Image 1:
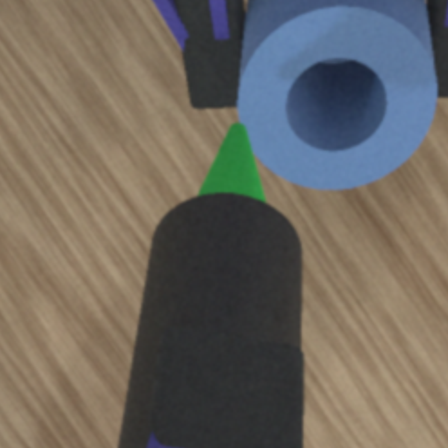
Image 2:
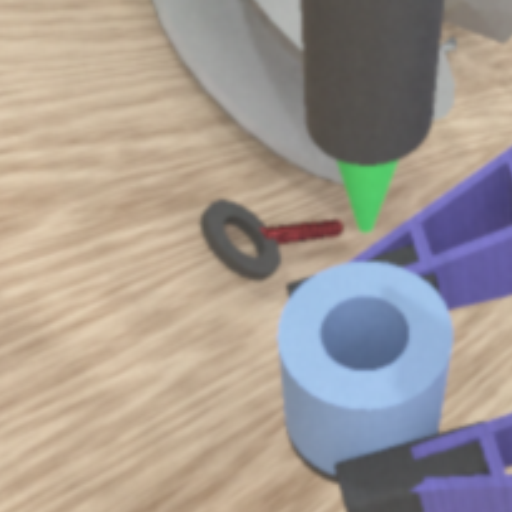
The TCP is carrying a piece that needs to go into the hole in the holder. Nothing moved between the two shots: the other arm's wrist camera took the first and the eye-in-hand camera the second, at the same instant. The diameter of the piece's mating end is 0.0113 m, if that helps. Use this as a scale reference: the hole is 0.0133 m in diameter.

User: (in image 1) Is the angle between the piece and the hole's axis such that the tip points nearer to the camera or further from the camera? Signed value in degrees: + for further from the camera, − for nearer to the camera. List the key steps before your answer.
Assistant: If it were straight, the piece would be seen about 34° from end-on
It's seen about 34° from end-on
Its back end leans 34 - 34 = 0°
Answer: 0
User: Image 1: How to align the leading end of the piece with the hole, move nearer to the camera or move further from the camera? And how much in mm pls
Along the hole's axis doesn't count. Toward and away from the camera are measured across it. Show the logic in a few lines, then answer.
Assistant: Image 1: tip at (237, 130), hole at (335, 106)
Image 2: tip at (365, 226), hole at (364, 333)
Let g be the gap along the axis, d the offset away from image 1's camera, and s the offset to the right in image 1
s ≈ -12.5 mm
In image 1 it looks 1.9 mm out along the axis: 0.53 g + 0.84 d + 0.08 s = 1.9
In image 2 it looks 15.5 mm out along the axis: 0.54 g - 0.17 d - 0.82 s = 15.5
Solving: g = 9.0 mm, d = -2.2 mm
Answer: 2.2 mm further
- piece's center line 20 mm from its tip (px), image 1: (228, 237)
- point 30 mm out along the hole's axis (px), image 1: (338, 261)
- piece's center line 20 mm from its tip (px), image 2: (368, 132)
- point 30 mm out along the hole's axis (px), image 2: (368, 204)
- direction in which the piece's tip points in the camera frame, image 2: [0.09, 0.46, 0.89]
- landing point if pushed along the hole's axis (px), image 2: (364, 263)
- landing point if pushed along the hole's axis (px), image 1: (241, 89)
